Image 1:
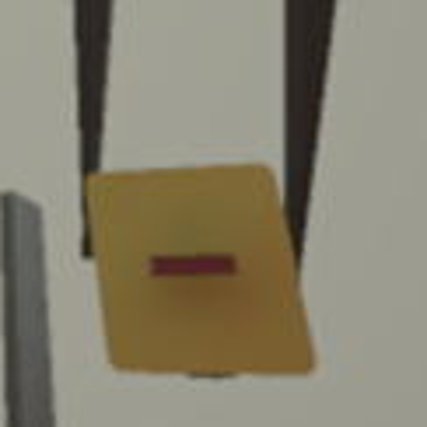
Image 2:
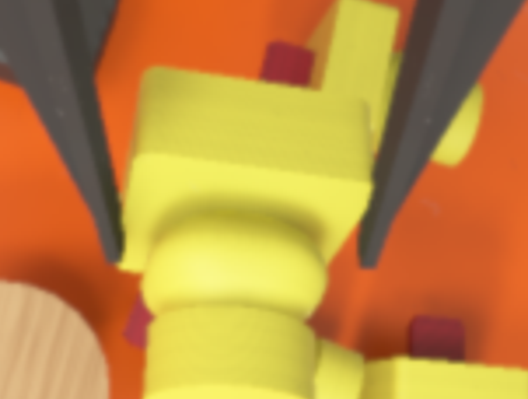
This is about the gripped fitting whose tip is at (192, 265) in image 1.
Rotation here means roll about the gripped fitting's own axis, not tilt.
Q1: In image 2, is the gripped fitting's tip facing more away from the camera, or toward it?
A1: away
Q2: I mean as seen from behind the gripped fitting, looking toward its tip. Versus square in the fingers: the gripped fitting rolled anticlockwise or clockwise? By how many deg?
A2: clockwise, 12°
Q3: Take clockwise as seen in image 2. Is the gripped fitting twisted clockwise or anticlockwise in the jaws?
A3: clockwise
